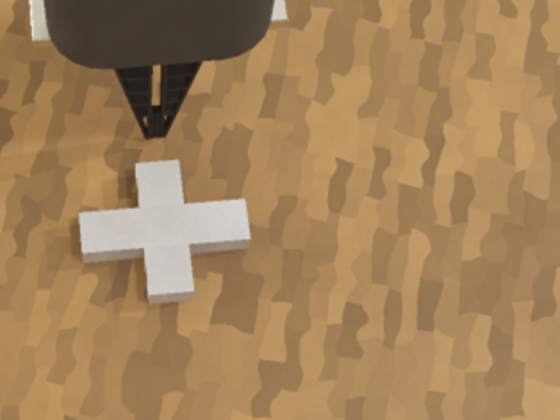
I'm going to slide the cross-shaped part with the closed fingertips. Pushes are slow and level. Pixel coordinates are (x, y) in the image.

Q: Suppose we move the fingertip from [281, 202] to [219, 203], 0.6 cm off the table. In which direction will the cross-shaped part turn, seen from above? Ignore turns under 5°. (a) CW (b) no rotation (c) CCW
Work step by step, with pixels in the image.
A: In the image, it goes mostly left.
The center of mass is at [164, 230].
The push's line passes above the center of mass.
Pushing left, above the center of mass, turns it counterclockwise.
Answer: c
